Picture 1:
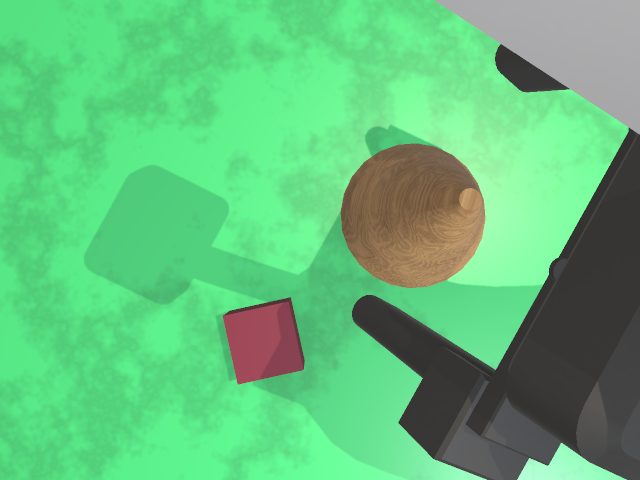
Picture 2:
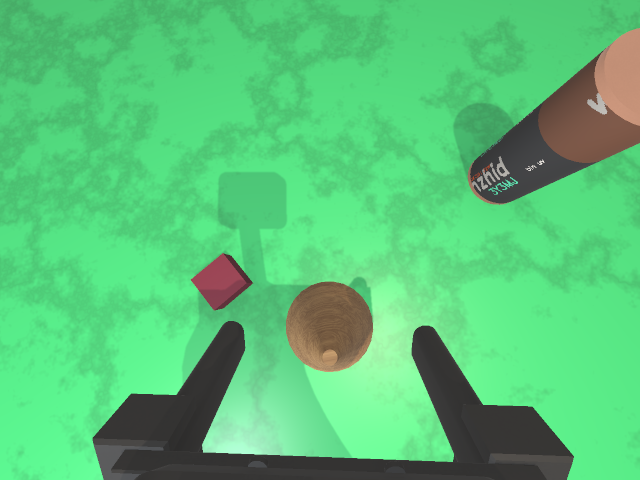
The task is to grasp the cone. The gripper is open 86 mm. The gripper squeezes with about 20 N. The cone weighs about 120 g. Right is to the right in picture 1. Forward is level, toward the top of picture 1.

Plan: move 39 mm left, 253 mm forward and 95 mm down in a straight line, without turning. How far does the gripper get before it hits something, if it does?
About 212 mm
